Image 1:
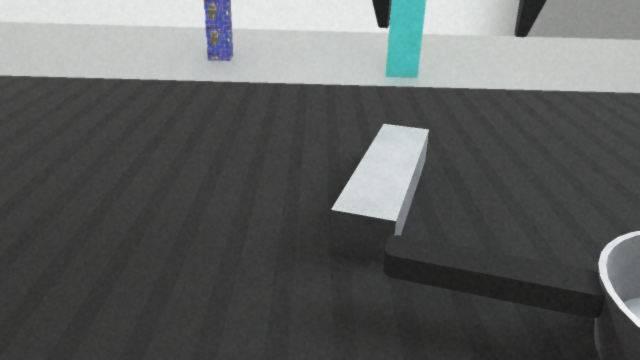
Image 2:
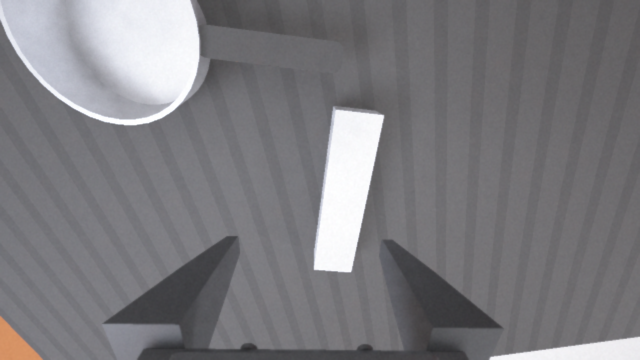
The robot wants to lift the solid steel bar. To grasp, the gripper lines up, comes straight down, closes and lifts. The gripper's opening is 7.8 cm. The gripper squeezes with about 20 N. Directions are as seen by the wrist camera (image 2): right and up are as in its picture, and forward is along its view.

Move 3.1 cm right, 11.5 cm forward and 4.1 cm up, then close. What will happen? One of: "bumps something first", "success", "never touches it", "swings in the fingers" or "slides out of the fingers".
swings in the fingers

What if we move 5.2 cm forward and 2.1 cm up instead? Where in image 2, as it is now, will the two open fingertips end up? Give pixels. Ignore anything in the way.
(261, 199) and (363, 202)

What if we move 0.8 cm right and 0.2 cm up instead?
(253, 239) and (393, 242)
